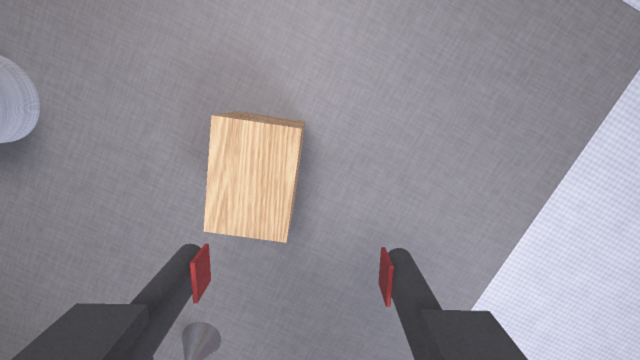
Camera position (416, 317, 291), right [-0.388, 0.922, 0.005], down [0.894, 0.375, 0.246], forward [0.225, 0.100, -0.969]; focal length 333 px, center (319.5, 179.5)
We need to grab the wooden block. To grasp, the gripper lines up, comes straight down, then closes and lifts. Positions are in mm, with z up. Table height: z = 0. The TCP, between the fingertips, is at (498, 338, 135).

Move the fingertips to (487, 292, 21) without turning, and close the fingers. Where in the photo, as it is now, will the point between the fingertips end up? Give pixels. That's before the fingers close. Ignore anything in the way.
(257, 165)

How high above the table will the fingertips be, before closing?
21 mm

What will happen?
It's held firmly, and lifts cleanly.

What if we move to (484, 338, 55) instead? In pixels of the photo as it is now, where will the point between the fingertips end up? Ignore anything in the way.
(309, 195)

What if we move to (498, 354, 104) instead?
(323, 248)
